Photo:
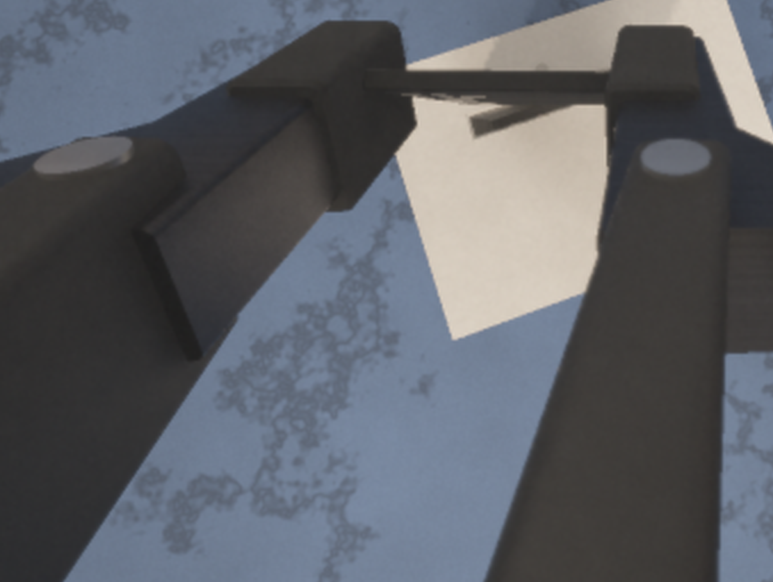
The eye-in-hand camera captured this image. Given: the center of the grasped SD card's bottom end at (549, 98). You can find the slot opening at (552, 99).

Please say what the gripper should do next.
Swing the grasped SD card's back end 2.2° up in the image, pivoting on its leading end. Roll it 19.4° counterclockwise, as seen from its back end. Then push it straight in.
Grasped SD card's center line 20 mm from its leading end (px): (517, 88)
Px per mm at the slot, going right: 6.6
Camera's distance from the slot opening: 9.9 cm
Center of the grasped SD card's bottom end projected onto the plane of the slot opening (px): (552, 99)
